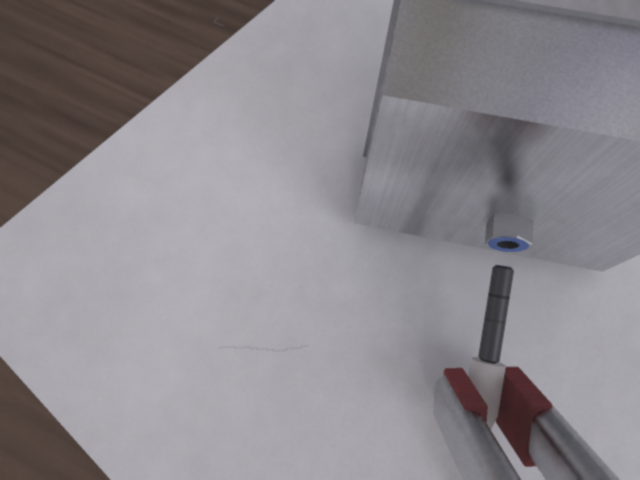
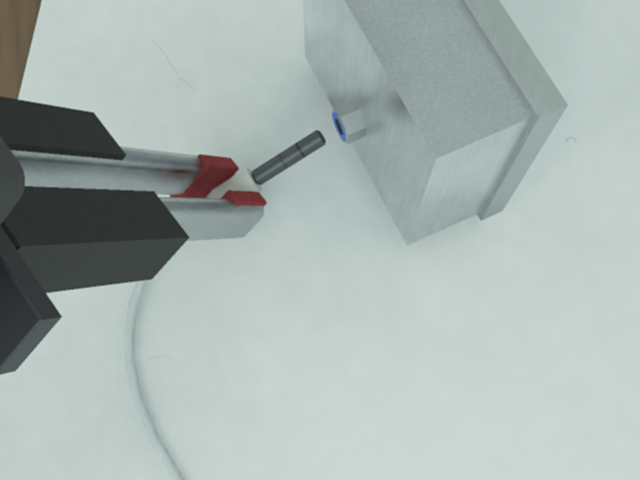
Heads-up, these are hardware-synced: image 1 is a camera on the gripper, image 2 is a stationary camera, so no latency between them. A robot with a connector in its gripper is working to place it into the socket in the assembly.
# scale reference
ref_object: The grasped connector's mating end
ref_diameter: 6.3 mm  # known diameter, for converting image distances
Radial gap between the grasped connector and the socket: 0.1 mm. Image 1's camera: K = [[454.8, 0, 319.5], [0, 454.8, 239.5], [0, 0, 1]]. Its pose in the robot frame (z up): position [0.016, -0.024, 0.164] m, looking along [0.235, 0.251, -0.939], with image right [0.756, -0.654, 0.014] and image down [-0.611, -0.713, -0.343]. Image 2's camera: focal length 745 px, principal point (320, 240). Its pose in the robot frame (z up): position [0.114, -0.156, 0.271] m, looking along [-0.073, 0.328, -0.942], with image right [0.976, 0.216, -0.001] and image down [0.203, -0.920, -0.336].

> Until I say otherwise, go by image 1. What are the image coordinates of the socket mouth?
(507, 244)
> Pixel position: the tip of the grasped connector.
(503, 265)
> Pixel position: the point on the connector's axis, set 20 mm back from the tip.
(493, 329)
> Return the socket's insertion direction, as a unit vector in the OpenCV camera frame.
[0.20, -0.92, 0.34]
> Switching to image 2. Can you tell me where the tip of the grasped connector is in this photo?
(322, 135)
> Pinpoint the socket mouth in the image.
(339, 126)
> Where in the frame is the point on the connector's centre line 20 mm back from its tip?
(277, 165)
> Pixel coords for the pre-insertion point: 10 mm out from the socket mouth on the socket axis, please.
(314, 137)
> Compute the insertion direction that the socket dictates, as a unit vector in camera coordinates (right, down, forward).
[0.91, -0.40, 0.14]
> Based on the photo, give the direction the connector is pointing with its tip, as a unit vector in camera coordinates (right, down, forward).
[0.84, -0.51, -0.16]
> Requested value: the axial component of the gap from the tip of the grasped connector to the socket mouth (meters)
0.006
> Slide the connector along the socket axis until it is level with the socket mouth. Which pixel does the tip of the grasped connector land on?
(338, 129)
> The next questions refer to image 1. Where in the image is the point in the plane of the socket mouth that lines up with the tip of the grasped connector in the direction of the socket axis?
(505, 246)
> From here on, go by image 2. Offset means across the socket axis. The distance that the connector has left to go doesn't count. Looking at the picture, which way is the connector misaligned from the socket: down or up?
Down
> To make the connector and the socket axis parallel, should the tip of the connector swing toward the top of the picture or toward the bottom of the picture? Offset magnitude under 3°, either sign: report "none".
down
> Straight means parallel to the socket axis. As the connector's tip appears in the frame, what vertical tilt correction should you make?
Tip tilted down
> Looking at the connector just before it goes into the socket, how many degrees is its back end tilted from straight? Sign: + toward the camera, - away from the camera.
-17°
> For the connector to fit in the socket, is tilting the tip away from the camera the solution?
Yes
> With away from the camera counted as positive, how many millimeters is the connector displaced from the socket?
2 mm
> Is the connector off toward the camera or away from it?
away
